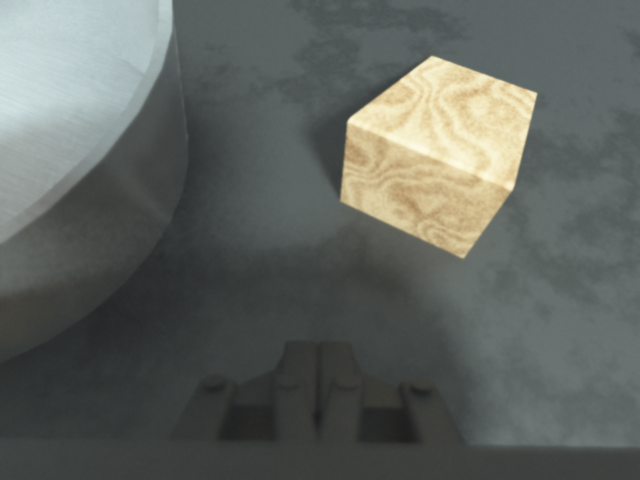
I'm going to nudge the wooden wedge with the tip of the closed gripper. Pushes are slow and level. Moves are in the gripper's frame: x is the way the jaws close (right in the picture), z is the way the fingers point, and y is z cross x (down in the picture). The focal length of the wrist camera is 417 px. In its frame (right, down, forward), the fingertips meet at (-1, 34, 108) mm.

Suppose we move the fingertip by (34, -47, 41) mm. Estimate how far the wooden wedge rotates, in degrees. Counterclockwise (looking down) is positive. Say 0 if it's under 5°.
0

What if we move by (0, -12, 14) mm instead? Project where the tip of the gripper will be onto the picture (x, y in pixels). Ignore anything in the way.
(318, 308)
